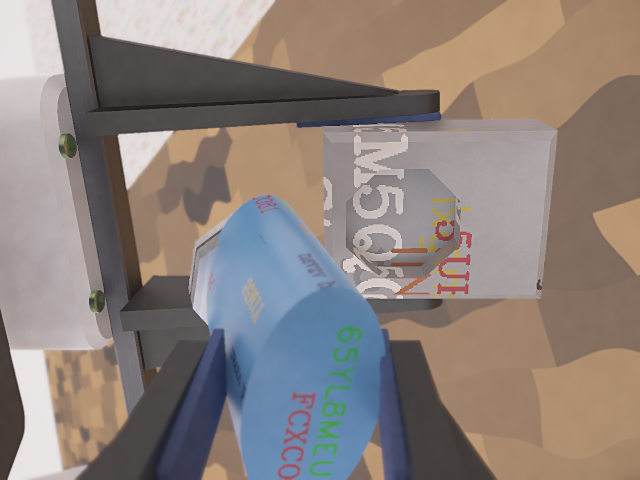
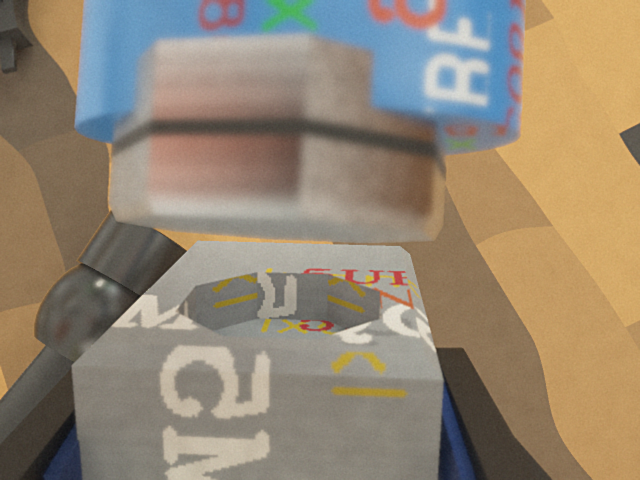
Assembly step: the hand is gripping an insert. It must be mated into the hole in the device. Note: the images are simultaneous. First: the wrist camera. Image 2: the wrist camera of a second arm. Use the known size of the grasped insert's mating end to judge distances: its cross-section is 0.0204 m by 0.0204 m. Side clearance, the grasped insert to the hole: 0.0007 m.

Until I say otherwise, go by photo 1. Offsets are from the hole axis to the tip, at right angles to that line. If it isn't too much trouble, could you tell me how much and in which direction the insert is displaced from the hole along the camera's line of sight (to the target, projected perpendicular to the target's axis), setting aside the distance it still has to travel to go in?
4.7 mm away from the camera

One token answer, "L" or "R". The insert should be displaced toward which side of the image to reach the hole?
R

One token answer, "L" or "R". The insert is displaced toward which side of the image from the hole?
L

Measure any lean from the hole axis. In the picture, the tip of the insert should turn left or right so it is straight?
right
